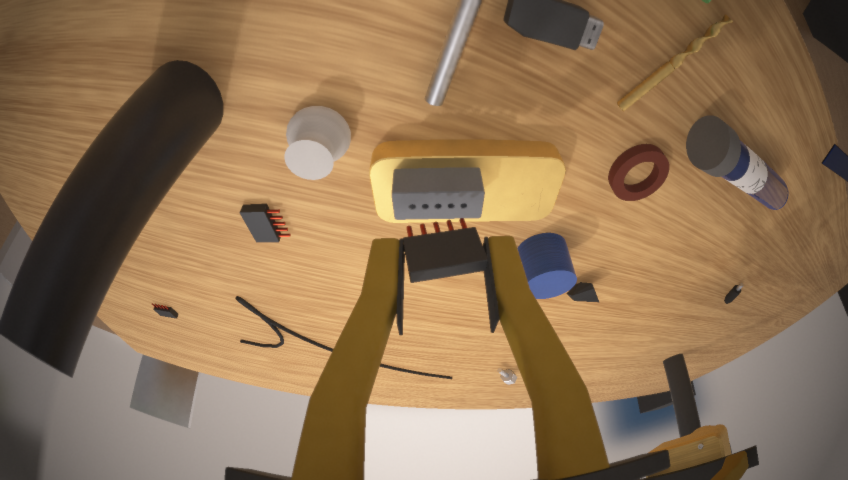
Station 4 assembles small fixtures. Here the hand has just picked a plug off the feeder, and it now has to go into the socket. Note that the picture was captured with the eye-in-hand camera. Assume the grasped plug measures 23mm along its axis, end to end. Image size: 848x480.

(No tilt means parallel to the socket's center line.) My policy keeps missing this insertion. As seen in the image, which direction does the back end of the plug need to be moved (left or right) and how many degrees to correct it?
Left, 9.8 degrees

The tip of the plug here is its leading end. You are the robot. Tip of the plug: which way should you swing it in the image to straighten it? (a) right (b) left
a

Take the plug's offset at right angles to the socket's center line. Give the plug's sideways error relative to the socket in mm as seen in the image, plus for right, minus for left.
-1.3 mm

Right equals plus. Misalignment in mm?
-1.3 mm

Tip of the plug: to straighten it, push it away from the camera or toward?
Toward

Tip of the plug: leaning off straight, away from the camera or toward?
Away

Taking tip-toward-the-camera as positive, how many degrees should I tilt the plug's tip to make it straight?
3.9 degrees
